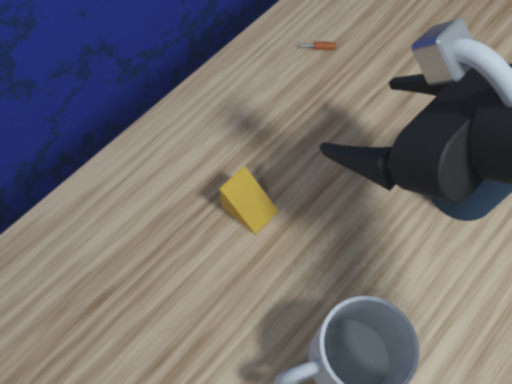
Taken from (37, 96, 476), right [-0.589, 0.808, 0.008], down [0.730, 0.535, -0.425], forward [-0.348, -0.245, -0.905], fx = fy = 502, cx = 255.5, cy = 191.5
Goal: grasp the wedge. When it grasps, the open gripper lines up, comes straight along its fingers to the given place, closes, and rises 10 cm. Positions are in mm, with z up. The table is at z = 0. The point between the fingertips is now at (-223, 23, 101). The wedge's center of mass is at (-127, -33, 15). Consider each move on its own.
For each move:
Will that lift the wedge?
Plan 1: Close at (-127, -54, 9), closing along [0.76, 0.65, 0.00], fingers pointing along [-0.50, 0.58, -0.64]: No
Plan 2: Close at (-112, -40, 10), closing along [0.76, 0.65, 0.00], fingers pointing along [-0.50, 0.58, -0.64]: No
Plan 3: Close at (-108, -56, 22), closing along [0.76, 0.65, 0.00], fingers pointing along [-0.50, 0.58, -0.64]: No
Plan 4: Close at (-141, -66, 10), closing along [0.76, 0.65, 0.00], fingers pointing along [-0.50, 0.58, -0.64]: No
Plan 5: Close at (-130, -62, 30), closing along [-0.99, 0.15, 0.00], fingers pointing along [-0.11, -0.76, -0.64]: Yes
